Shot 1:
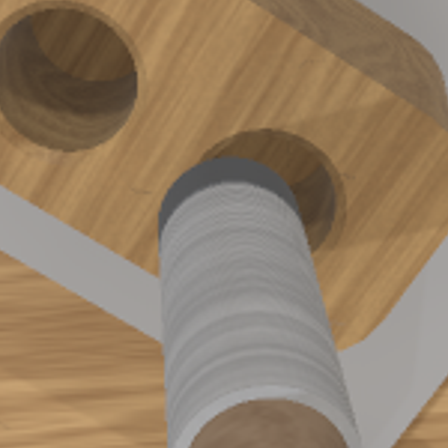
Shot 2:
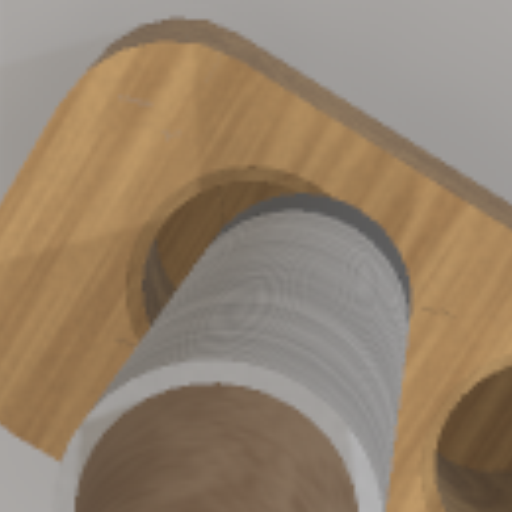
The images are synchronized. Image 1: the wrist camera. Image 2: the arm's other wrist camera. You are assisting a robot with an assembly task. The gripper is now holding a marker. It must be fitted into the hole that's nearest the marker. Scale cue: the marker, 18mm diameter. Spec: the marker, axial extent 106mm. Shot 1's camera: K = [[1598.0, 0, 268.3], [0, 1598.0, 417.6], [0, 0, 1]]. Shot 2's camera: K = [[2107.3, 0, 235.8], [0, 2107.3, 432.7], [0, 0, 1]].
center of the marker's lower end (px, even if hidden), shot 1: [228, 222]
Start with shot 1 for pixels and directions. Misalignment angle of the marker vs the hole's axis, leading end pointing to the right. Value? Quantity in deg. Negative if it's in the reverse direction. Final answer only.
-5.9
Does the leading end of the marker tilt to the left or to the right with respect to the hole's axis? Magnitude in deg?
left, 5.9°
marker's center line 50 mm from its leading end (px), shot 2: [242, 456]
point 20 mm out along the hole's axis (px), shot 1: [260, 268]
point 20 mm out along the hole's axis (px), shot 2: [251, 337]
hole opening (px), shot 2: [249, 290]
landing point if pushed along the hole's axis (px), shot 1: [230, 208]
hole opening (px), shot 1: [265, 208]
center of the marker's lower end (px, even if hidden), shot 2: [303, 299]
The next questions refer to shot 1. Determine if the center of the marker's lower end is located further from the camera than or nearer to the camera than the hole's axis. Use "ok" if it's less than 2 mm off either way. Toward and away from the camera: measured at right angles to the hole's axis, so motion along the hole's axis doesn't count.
ok
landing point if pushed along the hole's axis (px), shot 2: [301, 289]
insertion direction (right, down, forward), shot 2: [0.00, -0.24, 0.97]
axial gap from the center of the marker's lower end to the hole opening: 5.1 mm
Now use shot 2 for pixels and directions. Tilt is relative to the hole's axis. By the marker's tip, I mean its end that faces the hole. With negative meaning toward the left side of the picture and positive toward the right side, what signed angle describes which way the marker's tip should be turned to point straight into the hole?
-6.0°
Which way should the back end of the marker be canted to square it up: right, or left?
It should be canted right.
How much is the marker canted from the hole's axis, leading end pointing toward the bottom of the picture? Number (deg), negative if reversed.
-0.4
